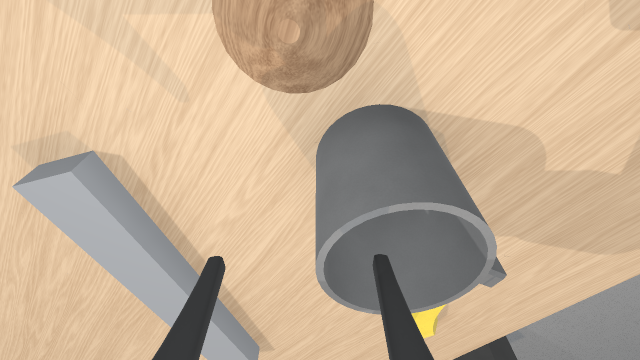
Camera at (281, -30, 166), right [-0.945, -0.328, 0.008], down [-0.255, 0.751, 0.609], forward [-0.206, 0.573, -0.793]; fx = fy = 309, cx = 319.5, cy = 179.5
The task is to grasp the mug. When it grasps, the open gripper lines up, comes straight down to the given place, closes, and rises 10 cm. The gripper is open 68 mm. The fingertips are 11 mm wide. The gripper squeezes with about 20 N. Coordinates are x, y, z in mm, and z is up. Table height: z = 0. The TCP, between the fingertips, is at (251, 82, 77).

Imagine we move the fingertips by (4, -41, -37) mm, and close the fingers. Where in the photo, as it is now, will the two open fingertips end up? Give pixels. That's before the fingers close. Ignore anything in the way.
(246, 145) and (389, 143)

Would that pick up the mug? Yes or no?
No

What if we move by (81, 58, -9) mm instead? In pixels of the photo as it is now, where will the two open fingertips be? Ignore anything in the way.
(58, 283) and (186, 282)

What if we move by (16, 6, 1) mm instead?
(185, 264) and (335, 263)

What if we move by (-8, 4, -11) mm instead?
(244, 252) and (381, 250)

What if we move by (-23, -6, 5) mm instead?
(275, 274) and (427, 272)
